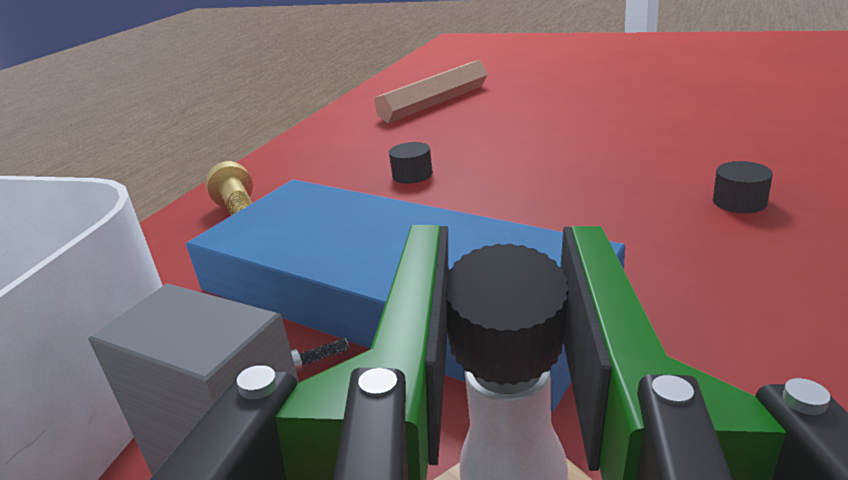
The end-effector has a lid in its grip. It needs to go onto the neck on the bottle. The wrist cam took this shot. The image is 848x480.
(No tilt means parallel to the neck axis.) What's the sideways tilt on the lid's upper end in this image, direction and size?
Right, 2°
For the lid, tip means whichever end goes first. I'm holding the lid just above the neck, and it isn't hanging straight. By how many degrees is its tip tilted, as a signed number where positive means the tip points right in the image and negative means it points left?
-2°
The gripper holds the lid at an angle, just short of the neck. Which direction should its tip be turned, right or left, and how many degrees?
Right, 2 degrees
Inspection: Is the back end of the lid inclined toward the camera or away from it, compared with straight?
The back end is inclined 11° toward the camera.
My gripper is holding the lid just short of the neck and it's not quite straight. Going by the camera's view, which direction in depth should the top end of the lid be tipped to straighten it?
Away from the camera
